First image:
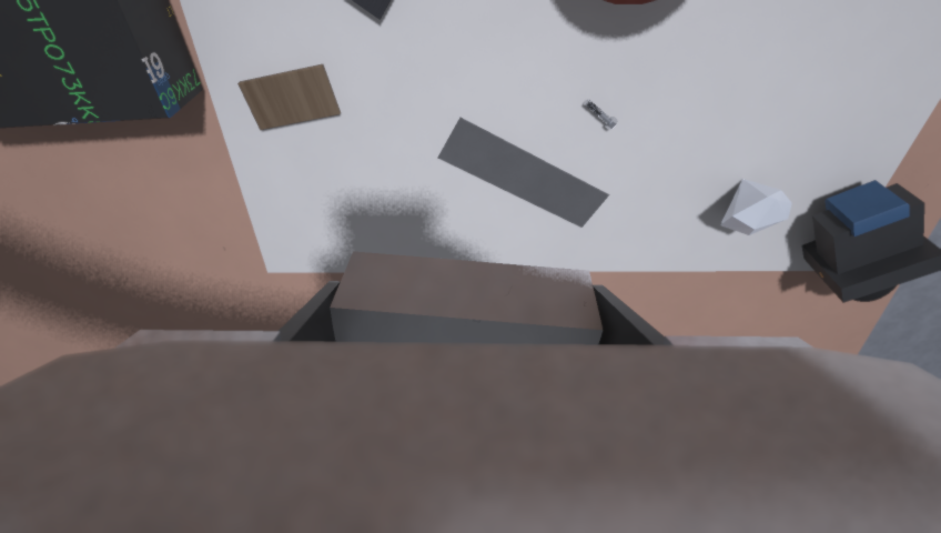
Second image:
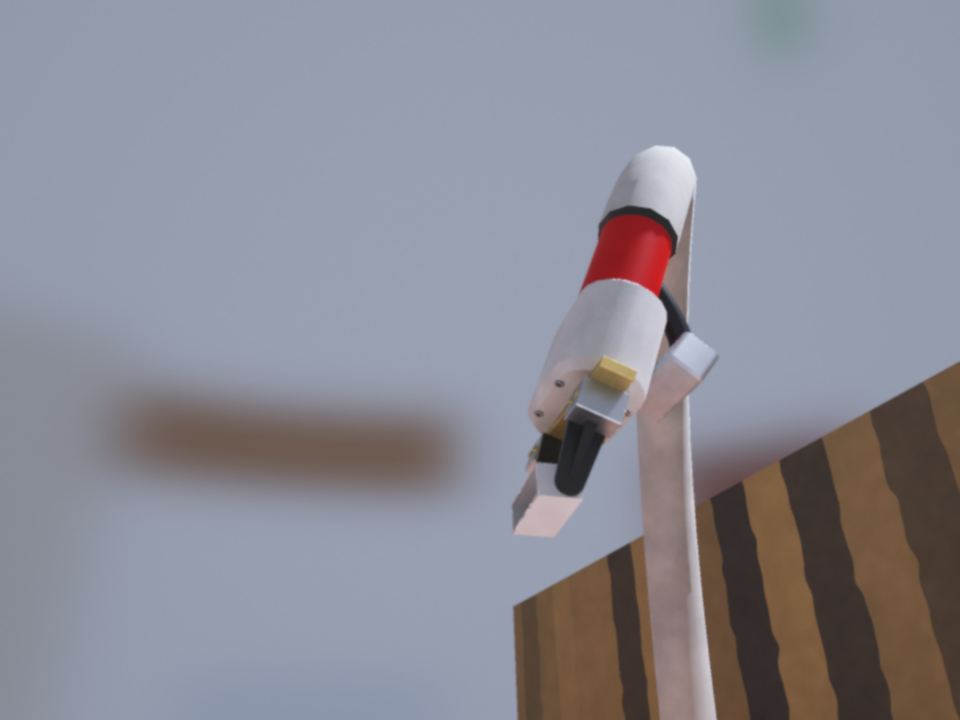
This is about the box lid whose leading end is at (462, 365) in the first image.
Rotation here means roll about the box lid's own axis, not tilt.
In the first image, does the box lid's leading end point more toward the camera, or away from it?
away

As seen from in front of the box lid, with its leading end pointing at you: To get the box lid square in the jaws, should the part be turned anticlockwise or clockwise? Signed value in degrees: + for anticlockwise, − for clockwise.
-4
